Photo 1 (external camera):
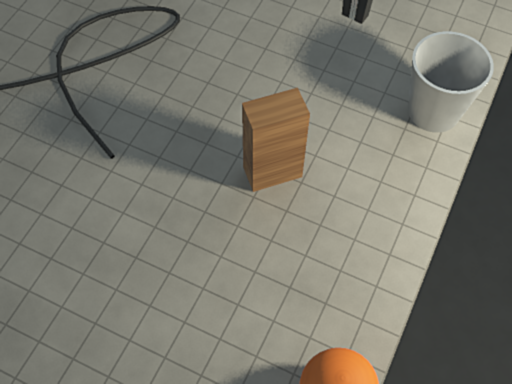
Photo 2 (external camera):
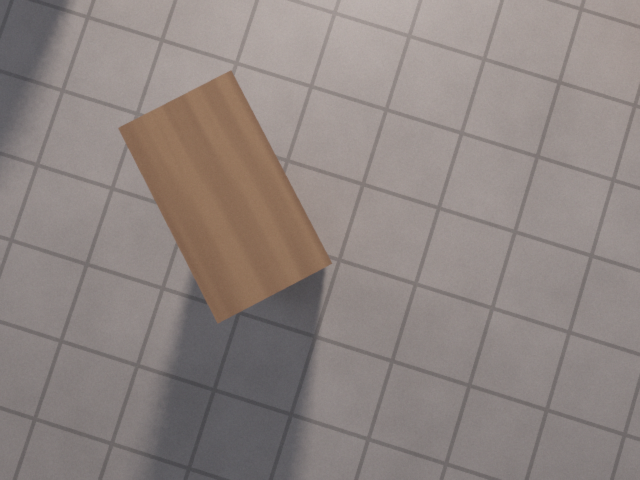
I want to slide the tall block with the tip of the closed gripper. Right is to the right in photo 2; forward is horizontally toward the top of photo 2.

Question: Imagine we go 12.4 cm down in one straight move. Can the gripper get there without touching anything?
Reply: Yes.
